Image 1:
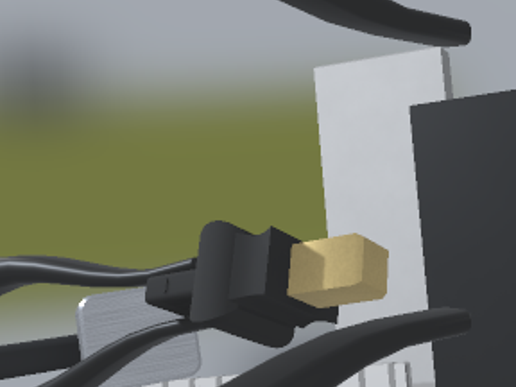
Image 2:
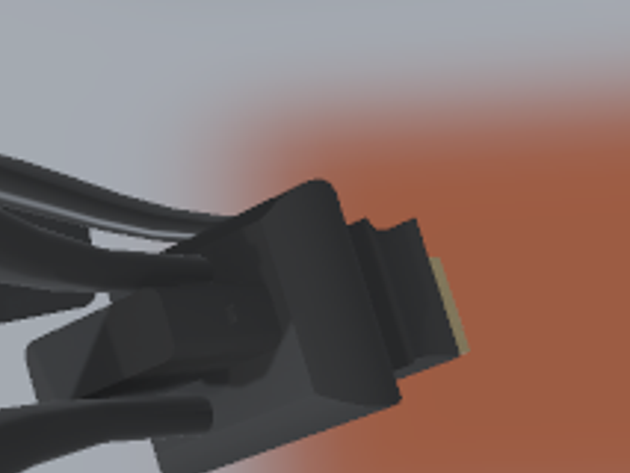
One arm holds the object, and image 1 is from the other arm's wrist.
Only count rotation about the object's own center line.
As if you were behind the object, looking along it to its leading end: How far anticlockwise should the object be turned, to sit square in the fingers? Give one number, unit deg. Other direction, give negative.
-18.3
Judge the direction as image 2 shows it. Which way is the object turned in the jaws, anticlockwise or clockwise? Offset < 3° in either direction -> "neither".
Anticlockwise
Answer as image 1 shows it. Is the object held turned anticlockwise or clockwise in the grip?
Clockwise
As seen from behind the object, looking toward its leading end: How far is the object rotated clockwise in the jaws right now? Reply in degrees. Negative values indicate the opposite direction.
-18.3
